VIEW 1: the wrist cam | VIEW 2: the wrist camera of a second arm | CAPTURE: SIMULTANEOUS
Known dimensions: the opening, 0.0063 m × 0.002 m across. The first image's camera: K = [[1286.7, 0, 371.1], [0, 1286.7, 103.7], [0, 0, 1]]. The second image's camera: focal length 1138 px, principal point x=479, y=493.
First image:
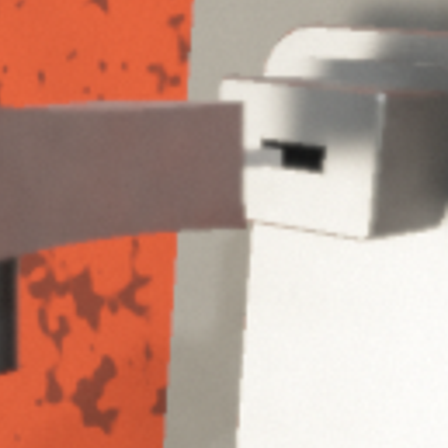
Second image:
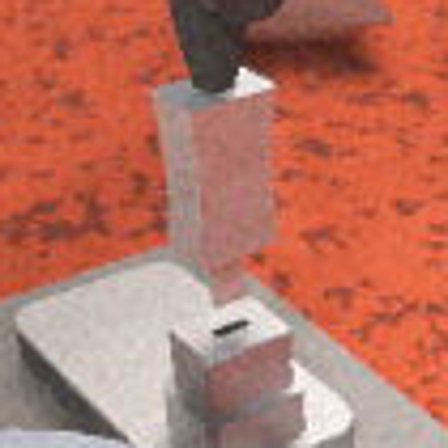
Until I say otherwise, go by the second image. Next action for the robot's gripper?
Twist the grasped part 5.1 degrees clockwise, as seen from its back end. Then push it straight in.
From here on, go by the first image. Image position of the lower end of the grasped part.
x=254, y=156
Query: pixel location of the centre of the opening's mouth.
x=292, y=156
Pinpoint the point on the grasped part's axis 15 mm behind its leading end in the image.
x=124, y=165
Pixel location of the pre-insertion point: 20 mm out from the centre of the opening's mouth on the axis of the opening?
x=125, y=166
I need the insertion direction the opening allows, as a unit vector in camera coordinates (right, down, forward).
[0.53, 0.00, 0.85]
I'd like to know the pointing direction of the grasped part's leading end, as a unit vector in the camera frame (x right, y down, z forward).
[0.53, -0.01, 0.85]
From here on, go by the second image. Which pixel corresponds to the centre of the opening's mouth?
x=230, y=327
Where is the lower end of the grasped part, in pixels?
x=229, y=302
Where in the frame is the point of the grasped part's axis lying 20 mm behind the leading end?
x=221, y=190
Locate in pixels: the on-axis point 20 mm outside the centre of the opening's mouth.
x=223, y=220
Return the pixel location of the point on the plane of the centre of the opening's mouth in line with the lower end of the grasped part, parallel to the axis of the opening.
x=231, y=328
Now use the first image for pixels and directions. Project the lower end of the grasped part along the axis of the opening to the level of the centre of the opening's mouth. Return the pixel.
x=292, y=154
